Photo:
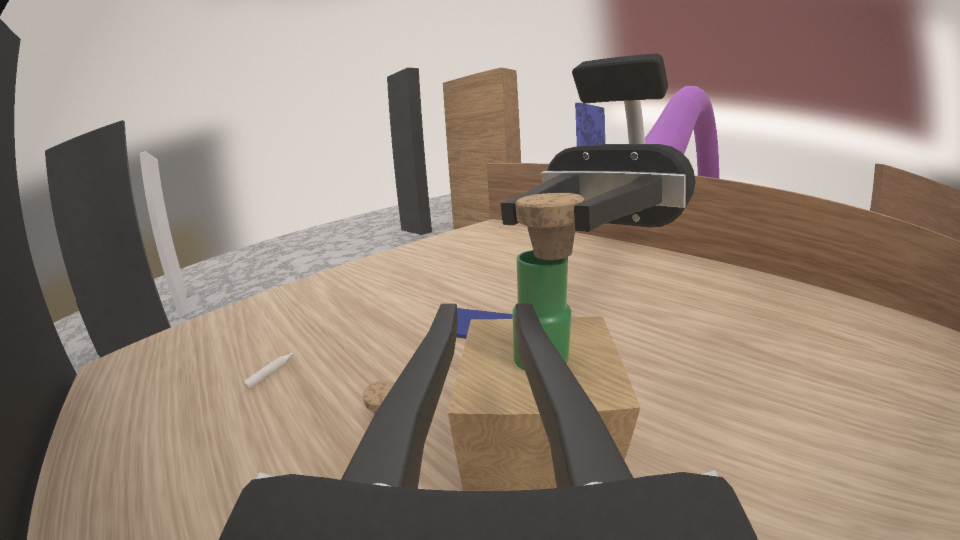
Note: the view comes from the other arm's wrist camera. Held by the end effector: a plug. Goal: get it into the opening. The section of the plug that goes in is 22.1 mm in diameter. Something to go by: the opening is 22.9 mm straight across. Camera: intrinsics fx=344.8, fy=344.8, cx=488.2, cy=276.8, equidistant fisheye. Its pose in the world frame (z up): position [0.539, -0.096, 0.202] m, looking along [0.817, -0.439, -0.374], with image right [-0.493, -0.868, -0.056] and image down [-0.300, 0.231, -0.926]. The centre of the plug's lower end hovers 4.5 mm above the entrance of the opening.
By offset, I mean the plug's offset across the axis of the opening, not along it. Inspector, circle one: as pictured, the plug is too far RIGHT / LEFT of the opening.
Right

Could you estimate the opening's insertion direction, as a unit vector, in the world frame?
[0.00, 0.00, -1.00]

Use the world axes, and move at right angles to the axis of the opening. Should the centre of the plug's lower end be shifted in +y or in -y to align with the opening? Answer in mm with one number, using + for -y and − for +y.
0.8

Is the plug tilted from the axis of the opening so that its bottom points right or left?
right

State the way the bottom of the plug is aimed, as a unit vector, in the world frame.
[-0.03, -0.05, -1.00]

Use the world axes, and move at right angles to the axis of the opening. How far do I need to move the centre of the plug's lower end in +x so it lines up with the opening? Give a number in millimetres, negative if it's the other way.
9.5

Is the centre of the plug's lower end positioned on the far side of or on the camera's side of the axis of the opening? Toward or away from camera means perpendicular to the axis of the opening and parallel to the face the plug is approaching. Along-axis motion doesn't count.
camera's side

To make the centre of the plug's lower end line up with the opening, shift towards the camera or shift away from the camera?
away
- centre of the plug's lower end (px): (553, 253)
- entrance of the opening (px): (542, 256)
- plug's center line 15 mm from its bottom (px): (551, 222)
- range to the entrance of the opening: 17.1 cm
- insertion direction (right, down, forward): [0.06, 0.93, 0.37]
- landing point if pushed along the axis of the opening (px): (553, 262)
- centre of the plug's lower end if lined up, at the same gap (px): (542, 248)
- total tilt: 4°
